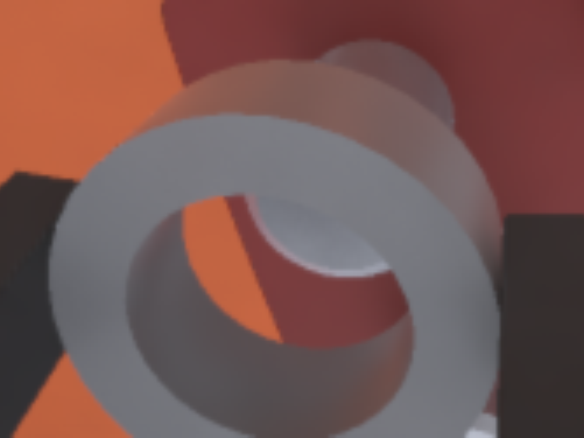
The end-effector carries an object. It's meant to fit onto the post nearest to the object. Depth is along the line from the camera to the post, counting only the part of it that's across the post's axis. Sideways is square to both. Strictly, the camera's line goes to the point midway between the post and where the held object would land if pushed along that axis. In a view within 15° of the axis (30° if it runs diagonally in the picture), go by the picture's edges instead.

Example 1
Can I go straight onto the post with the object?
Yes. It's lined up and straight, so push it straight on.
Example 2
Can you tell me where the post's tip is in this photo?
(336, 198)
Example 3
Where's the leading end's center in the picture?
(304, 243)
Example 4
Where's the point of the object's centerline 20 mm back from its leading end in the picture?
(268, 320)
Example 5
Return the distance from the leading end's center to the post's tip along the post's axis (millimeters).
15.9 mm
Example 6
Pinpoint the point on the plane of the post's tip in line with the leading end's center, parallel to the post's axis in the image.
(327, 194)
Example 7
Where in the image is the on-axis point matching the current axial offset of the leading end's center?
(314, 247)
